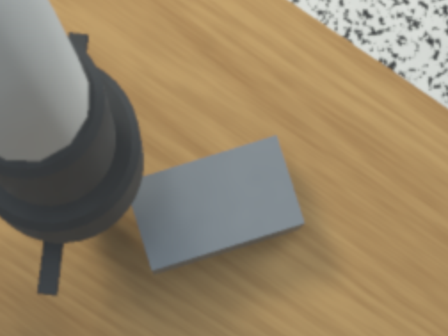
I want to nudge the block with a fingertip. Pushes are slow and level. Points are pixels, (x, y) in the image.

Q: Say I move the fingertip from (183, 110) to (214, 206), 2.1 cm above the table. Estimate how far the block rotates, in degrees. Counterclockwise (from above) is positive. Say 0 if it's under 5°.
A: 0
